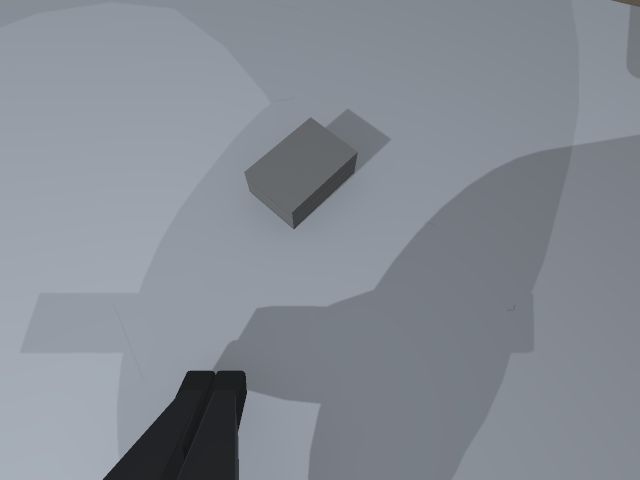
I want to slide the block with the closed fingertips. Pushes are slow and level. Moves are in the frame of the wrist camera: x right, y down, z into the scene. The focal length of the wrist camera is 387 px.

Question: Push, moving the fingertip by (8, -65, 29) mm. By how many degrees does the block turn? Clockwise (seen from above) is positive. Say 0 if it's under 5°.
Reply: 26

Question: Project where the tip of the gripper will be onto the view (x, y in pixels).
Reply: (260, 174)

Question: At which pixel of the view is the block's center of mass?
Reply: (302, 172)
